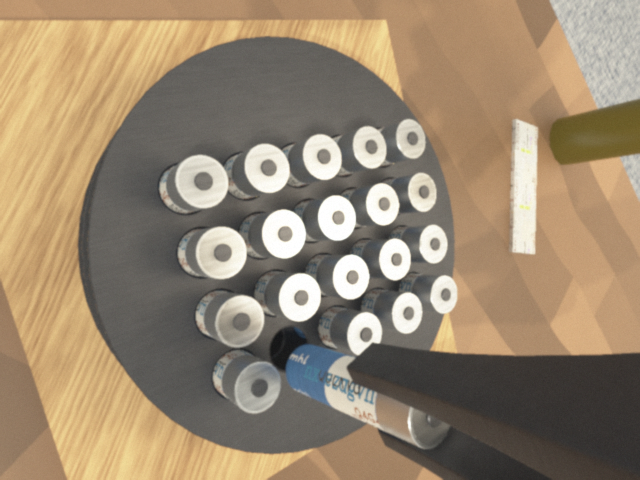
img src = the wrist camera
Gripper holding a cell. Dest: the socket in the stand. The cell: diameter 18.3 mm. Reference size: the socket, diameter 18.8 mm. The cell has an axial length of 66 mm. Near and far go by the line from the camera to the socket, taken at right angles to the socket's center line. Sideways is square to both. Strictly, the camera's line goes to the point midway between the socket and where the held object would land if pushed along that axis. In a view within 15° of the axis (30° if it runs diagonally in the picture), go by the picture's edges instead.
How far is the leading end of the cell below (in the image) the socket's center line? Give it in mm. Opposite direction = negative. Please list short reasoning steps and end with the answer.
Tip at (305, 367), socket at (290, 348)
Gap along the axis ≈ 19.1 mm
Pushed straight in, it lands at (283, 358)
Its miss has a component of 11.2 px toward the bottom of the picture
Scale that way ≈ 2.41 px/mm
Offset = 11.2 / 2.41 = 4.6 mm
=> 4.6

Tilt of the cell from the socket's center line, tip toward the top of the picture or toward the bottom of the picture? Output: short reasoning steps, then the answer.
Tip at (305, 367)
30 mm back along its center line: (353, 385)
If it were straight, that would be at (350, 387)
The difference has a component of 3.1 px toward the top of the picture
At about 3.09 px/mm, that's 3.1 / 3.09 = 1.0 mm
Its tail end leans asin(1.0 / 30) = 2° that way, so its tip points toward the bottom of the picture
=> Down

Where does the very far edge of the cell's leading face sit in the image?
(322, 374)

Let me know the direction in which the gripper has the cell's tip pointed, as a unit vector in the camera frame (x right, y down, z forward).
[-0.58, 0.05, 0.81]

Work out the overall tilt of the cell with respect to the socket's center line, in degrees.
3 degrees
